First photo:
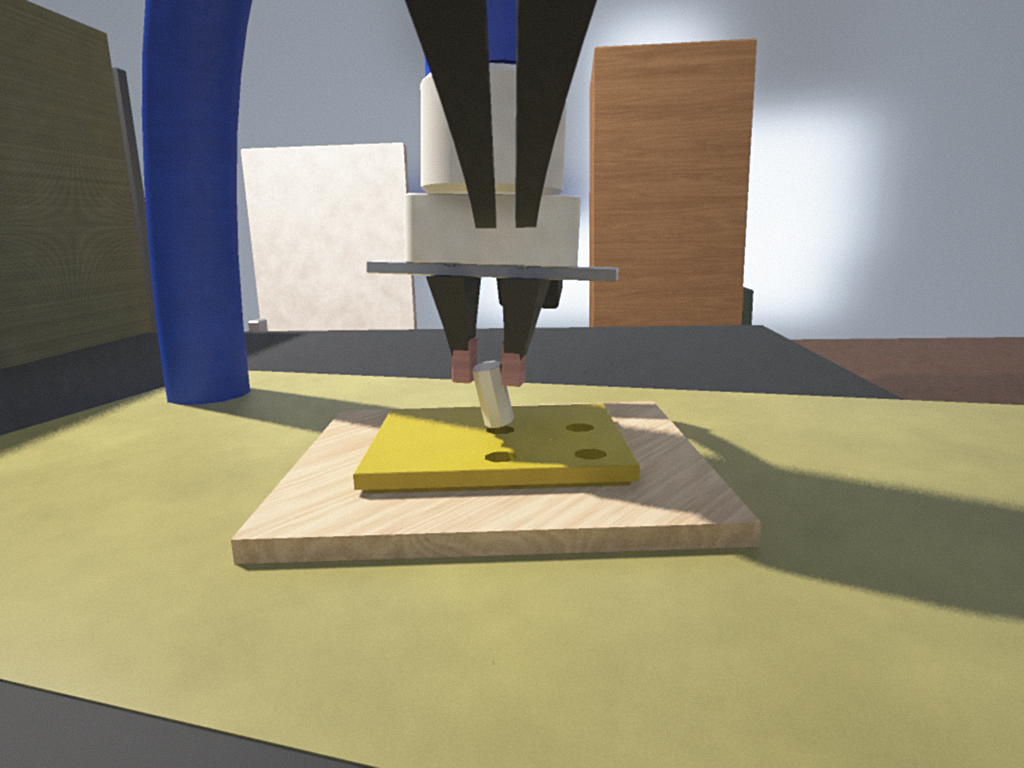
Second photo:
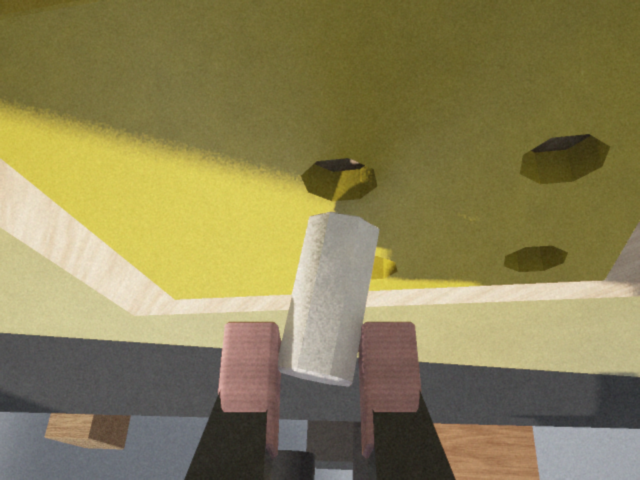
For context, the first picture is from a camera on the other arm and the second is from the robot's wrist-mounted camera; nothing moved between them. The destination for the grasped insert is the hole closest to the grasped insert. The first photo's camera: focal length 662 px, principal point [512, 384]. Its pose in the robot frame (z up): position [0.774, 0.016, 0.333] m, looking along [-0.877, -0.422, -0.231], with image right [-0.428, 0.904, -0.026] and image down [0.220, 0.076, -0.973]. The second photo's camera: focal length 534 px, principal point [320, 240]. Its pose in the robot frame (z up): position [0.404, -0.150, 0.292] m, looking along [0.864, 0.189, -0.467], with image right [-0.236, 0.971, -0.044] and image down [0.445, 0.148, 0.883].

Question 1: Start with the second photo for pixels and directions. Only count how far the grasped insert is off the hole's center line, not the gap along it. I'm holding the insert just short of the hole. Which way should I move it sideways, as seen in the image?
Left.
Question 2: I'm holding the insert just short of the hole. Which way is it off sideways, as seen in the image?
Right.
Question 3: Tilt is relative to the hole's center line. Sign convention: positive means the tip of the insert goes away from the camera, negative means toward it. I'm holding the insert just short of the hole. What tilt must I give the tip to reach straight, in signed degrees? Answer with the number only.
8
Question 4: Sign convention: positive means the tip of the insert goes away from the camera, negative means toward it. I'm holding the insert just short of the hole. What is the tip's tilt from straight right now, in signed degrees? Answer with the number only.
-8
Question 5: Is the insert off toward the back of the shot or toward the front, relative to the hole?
Toward the back
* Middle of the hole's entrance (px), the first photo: [500, 429]
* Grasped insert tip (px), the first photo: [499, 421]
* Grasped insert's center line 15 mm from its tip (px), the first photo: [493, 394]
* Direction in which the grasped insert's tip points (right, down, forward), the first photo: [0.20, 0.92, 0.33]
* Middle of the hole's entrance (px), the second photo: [339, 181]
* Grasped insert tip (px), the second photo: [344, 226]
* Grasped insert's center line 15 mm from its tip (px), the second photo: [329, 298]
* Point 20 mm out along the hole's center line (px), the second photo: [336, 275]
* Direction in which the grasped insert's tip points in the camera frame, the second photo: [0.20, -0.92, 0.33]
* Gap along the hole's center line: 6 mm
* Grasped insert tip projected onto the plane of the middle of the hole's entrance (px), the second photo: [344, 199]
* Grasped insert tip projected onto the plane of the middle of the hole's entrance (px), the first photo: [500, 434]
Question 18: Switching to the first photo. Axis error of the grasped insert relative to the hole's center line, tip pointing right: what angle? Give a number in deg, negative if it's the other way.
10
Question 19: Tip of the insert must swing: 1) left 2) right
1
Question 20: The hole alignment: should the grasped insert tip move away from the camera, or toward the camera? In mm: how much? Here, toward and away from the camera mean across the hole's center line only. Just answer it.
Away, 7 mm
